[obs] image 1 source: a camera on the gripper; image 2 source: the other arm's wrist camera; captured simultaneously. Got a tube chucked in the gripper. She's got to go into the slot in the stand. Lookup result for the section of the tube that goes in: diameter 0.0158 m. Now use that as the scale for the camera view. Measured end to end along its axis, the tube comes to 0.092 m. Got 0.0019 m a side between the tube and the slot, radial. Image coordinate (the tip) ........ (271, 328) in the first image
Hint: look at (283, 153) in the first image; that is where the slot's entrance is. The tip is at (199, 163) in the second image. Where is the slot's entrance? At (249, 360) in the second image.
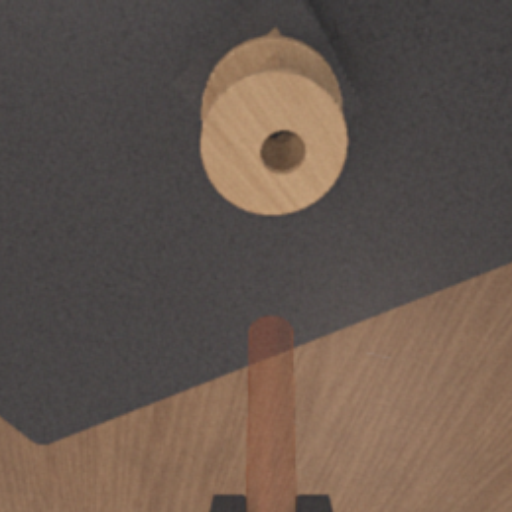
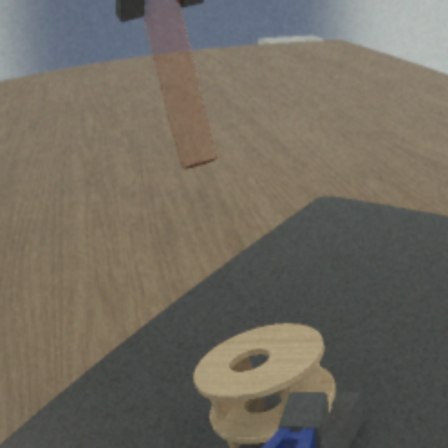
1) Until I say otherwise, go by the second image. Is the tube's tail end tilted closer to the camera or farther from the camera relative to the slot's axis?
farther
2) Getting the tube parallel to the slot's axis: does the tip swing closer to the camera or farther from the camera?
farther
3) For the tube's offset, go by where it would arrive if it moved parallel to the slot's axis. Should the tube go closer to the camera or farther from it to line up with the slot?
Closer
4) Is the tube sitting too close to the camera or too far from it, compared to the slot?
Too far
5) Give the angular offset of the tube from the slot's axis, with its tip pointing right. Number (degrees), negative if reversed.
-1
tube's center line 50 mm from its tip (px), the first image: (271, 450)
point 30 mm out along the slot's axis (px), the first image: (286, 199)
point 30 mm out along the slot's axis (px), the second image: (229, 301)
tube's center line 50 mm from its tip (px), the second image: (171, 49)
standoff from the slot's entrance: 89.8 mm
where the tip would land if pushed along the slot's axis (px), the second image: (257, 346)
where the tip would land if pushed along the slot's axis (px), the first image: (263, 171)
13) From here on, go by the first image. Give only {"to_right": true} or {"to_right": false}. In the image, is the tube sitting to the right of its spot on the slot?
{"to_right": false}
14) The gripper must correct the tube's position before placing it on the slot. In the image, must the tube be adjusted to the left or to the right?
To the right
